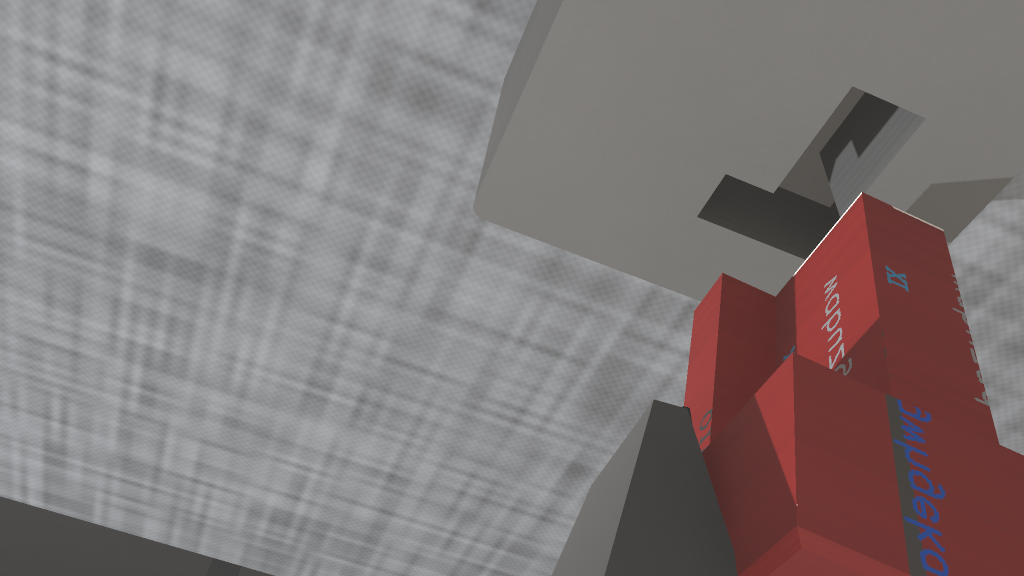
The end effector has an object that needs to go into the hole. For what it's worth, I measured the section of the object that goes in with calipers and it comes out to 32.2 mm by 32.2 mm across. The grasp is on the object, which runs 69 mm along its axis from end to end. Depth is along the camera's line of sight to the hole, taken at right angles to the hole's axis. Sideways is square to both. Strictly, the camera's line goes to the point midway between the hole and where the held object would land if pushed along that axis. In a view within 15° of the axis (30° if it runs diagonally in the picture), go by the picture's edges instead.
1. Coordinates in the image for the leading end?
(836, 285)
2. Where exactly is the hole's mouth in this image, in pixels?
(828, 180)
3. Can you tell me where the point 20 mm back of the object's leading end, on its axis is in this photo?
(844, 376)
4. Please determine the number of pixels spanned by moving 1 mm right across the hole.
6.2
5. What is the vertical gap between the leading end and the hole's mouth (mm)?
23
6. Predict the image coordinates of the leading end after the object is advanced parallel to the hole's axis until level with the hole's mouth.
(812, 200)
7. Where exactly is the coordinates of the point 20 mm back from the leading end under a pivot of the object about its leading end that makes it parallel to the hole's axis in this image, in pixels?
(863, 379)
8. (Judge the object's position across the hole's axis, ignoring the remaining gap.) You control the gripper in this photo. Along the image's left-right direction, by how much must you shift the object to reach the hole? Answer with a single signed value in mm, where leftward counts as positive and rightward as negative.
-4 mm
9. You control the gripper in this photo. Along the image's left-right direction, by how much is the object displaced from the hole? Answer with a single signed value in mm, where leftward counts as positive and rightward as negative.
+4 mm
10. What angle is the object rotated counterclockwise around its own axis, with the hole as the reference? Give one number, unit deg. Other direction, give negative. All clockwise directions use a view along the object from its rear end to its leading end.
+1.1
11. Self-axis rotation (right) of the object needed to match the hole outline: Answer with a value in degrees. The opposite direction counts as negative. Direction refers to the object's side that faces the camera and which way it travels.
+1.1
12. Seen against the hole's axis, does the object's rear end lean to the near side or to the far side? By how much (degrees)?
3.9 deg to the near side
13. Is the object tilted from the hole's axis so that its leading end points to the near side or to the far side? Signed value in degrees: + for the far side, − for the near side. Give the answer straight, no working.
+3.9
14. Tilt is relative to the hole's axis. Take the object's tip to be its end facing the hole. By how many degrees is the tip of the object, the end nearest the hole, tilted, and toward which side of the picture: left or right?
6.4° to the right
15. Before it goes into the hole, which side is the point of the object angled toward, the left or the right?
It's angled toward the right.
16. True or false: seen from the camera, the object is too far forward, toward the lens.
False
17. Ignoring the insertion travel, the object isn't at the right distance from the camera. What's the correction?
Bring it closer to the camera.
